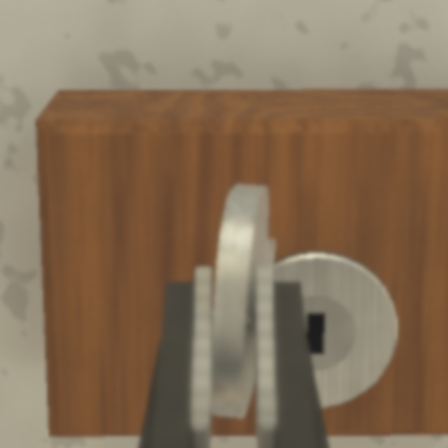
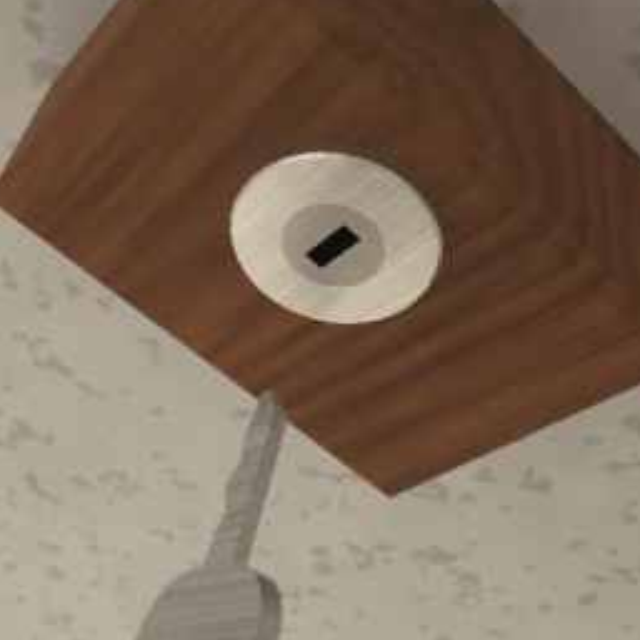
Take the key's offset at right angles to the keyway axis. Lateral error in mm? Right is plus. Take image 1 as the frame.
-5 mm

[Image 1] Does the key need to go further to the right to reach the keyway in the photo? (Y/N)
Y

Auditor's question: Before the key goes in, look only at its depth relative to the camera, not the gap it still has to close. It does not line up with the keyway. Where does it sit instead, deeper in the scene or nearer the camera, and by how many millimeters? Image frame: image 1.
Nearer the camera, 18 mm

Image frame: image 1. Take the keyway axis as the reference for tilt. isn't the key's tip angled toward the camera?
no

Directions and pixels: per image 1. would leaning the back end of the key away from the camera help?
yes

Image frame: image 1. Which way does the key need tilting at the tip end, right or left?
Left
